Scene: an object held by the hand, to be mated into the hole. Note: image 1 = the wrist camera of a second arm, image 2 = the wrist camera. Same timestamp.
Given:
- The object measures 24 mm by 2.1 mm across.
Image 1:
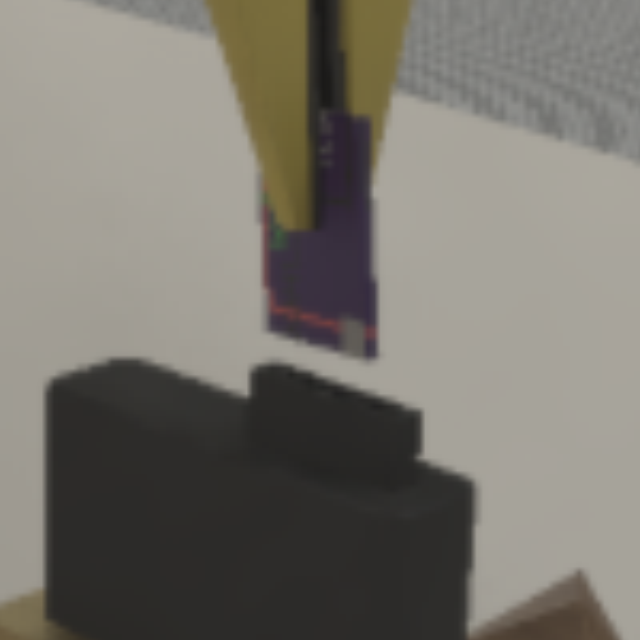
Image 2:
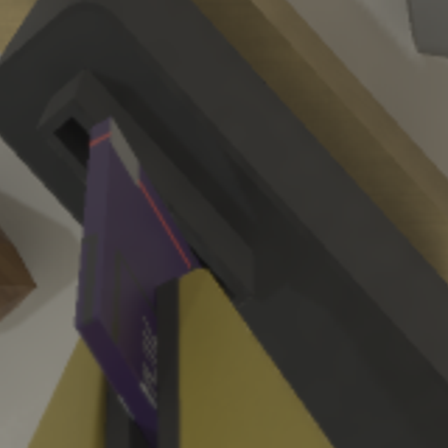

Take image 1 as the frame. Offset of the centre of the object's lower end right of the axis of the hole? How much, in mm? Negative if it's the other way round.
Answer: -2.1
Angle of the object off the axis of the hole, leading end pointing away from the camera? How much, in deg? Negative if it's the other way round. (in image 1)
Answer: -5.9
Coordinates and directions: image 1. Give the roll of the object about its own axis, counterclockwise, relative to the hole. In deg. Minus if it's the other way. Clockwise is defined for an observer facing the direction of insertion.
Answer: -13.6
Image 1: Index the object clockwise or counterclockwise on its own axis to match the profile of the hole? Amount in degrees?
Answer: counterclockwise, 13.6 deg
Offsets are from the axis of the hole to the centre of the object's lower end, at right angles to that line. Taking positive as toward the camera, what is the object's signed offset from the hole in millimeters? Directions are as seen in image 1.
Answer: +2.3 mm
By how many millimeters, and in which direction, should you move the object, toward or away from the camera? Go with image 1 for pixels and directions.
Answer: 2.3 mm away from the camera
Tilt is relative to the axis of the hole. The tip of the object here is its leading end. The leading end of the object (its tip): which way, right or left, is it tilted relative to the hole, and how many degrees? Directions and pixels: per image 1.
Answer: Right, 5.1°
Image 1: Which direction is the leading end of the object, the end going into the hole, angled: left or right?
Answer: right
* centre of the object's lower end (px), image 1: (321, 345)
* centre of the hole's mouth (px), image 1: (334, 388)
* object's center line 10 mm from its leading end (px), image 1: (318, 272)
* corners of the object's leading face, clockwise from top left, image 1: (266, 332), (279, 330), (379, 359), (366, 362)
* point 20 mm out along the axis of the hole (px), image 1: (341, 247)
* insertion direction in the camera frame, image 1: [-0.06, 0.95, 0.30]
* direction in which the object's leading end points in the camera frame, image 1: [0.03, 0.98, 0.21]
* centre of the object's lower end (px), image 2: (163, 223)
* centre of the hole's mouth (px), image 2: (144, 214)
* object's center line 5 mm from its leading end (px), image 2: (163, 251)
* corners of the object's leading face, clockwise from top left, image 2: (91, 125), (111, 115), (232, 317), (213, 327)
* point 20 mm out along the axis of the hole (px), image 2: (126, 308)
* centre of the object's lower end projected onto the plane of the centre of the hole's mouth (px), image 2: (167, 195)
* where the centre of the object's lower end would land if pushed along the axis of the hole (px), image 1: (319, 393)
